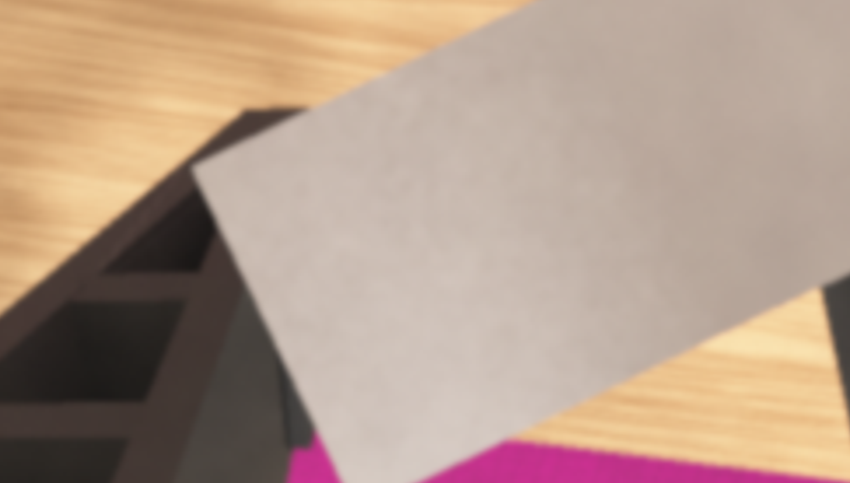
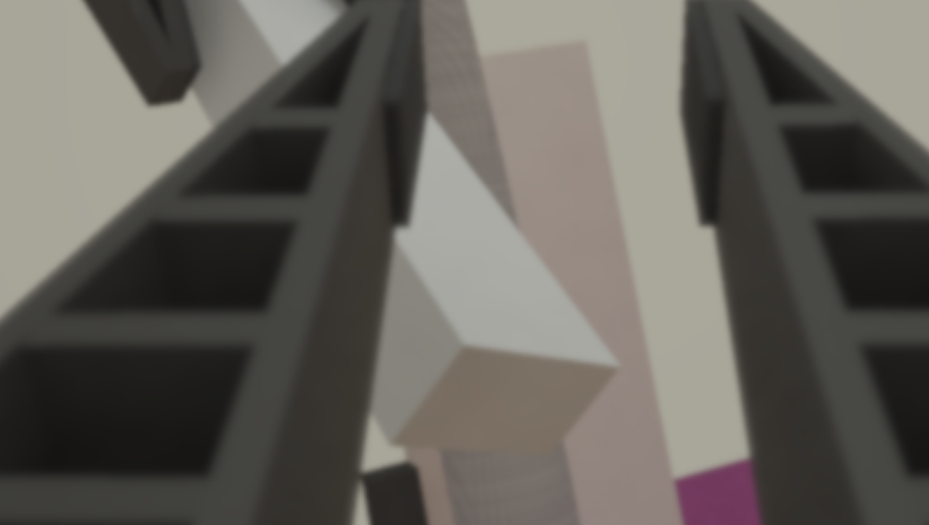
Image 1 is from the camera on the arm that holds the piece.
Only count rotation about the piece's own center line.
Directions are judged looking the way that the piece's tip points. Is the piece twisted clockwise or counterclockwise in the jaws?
counterclockwise
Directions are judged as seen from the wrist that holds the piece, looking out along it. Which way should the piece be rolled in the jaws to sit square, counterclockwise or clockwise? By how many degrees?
clockwise, 25.4°
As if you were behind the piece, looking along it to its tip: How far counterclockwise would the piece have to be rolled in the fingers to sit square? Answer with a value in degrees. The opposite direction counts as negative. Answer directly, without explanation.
-25.4
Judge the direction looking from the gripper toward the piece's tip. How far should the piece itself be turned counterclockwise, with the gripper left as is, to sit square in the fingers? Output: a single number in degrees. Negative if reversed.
-25.4
